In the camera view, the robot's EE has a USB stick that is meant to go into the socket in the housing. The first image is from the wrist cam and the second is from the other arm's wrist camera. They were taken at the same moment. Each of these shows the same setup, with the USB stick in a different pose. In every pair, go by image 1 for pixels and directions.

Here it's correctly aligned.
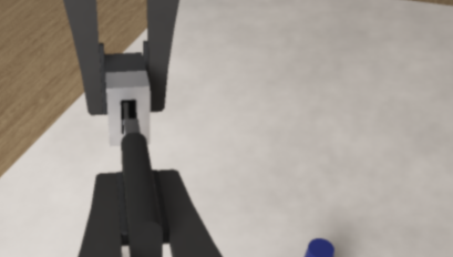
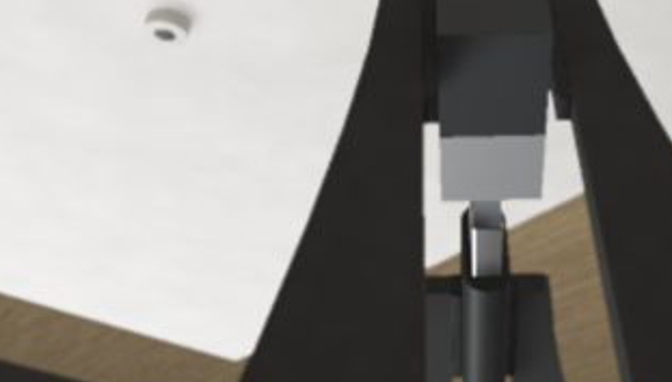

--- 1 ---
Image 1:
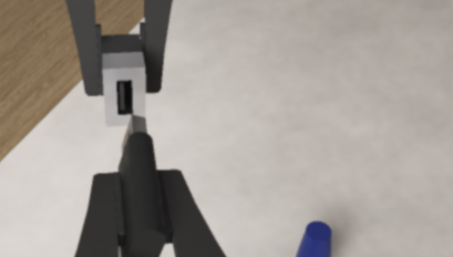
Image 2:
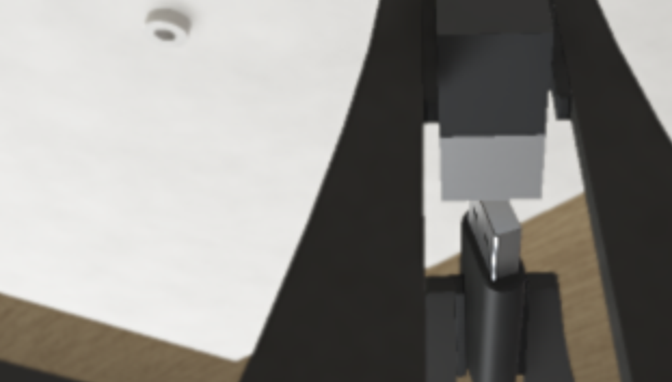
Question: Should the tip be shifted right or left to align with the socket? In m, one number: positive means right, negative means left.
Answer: -0.0015
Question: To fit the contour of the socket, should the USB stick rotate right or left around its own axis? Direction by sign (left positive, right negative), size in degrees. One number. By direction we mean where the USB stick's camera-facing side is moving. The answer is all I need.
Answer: 17
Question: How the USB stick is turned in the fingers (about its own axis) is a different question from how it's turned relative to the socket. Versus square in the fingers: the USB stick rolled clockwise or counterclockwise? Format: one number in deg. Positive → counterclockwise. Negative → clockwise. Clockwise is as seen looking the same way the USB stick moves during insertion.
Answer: -17
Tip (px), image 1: (133, 131)
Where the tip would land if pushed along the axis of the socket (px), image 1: (130, 105)

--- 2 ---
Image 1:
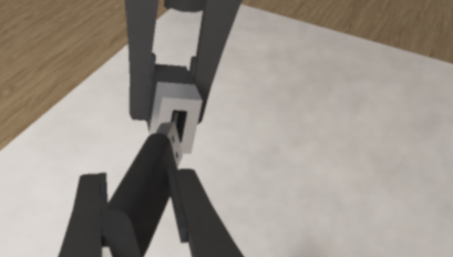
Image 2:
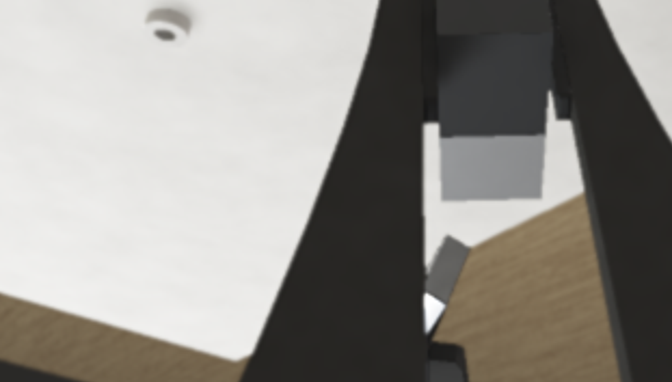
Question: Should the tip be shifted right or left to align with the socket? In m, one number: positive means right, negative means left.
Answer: 0.0029
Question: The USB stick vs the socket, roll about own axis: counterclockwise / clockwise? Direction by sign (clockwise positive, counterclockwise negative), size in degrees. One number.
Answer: -22
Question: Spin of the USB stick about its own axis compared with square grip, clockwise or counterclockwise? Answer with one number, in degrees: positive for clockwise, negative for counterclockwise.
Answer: -13
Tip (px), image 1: (172, 139)
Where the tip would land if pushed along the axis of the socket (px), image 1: (162, 108)

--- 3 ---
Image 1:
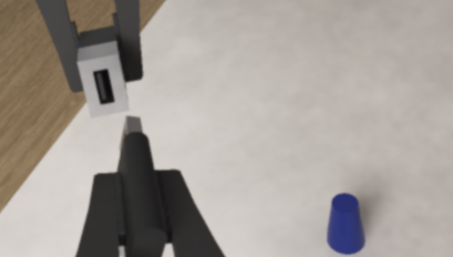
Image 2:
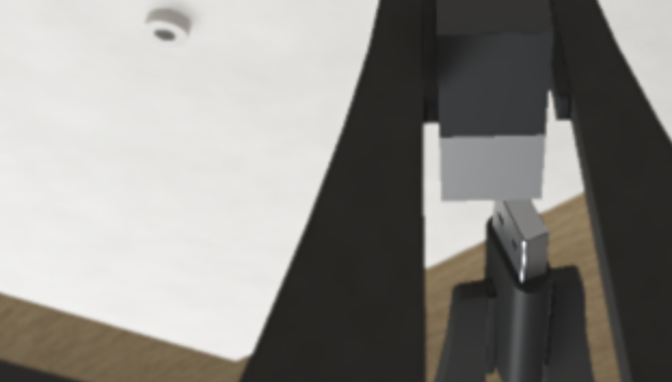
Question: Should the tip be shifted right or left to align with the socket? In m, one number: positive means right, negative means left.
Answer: -0.0068
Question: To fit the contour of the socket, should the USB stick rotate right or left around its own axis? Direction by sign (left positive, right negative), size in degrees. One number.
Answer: 21
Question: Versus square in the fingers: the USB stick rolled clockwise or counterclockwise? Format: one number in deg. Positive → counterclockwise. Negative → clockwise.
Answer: -12
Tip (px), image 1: (129, 132)
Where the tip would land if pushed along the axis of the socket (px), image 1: (125, 99)

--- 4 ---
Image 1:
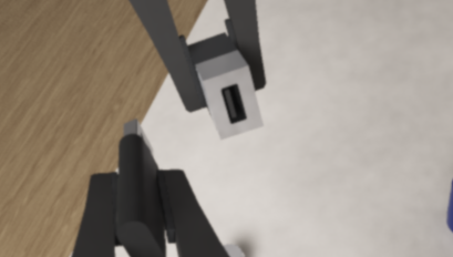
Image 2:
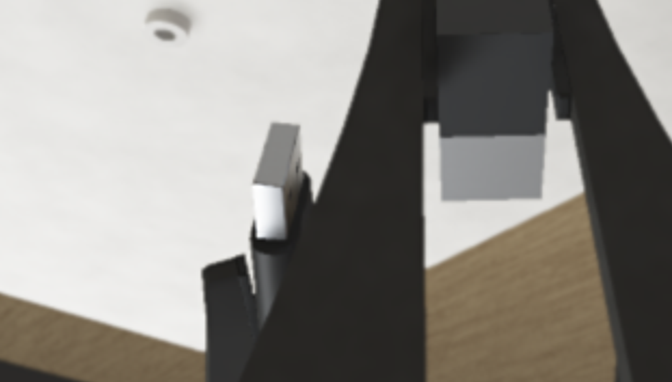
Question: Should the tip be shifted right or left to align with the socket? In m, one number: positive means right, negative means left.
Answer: 0.0301
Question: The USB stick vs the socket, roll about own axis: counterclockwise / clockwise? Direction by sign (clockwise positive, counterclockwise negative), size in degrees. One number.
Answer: -7
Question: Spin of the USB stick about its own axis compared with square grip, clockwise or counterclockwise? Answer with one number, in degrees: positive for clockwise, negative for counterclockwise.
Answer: -24
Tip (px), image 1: (138, 136)
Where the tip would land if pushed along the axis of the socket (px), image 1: (138, 134)
